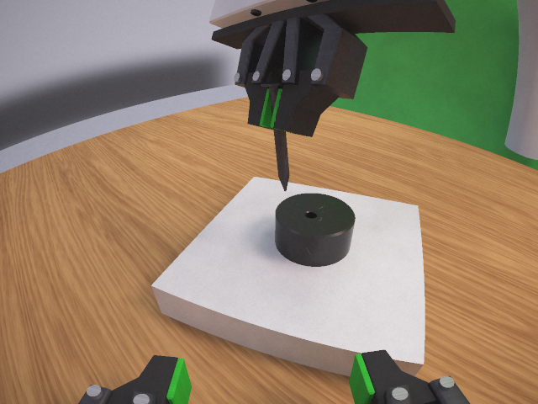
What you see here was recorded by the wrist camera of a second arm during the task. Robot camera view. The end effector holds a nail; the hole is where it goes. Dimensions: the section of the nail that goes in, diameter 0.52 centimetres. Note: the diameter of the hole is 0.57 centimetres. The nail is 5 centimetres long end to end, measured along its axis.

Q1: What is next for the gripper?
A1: Tilt the nail's top 6° right and 3° to the near side, pivoting on its bottom. Shift the nail 13 mm right and 2 mm to the far side. Then slide it straight in.

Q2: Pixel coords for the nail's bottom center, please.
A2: (285, 191)

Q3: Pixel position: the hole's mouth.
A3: (311, 214)

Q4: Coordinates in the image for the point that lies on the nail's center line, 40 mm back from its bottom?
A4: (277, 104)

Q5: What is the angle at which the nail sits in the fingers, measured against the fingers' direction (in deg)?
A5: 24°

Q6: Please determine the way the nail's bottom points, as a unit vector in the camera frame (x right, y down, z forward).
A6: [0.10, 0.88, 0.45]

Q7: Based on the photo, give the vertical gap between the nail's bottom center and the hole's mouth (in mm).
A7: 14 mm

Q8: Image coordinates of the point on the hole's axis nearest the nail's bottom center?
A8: (313, 190)

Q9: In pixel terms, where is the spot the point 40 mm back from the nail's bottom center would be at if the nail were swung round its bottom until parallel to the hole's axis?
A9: (286, 105)

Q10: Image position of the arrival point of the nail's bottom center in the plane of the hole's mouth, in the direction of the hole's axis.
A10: (284, 215)
